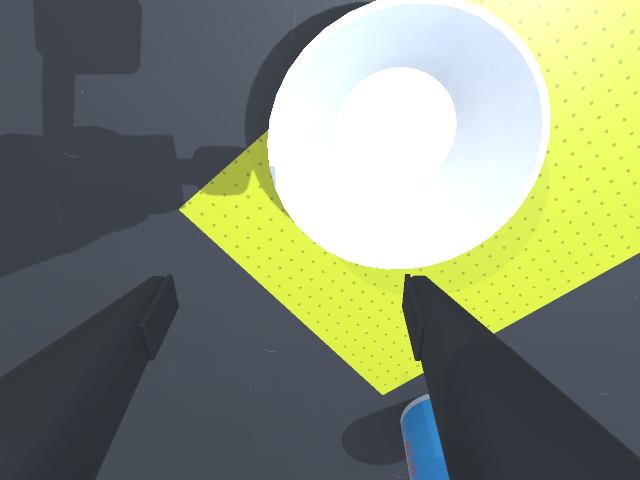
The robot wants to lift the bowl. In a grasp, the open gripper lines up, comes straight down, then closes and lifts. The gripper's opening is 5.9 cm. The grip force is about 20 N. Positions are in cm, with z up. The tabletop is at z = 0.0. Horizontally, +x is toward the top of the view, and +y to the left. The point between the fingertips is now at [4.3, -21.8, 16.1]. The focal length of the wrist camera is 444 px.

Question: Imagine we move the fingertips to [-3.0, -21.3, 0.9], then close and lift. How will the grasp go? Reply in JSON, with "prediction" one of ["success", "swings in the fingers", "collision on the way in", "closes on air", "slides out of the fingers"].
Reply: {"prediction": "collision on the way in"}

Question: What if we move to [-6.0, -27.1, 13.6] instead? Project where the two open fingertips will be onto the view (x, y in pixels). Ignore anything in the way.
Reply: [359, 455] and [500, 456]

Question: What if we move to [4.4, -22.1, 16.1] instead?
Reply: [185, 285] and [414, 284]

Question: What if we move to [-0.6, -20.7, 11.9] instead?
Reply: [201, 328] and [349, 328]
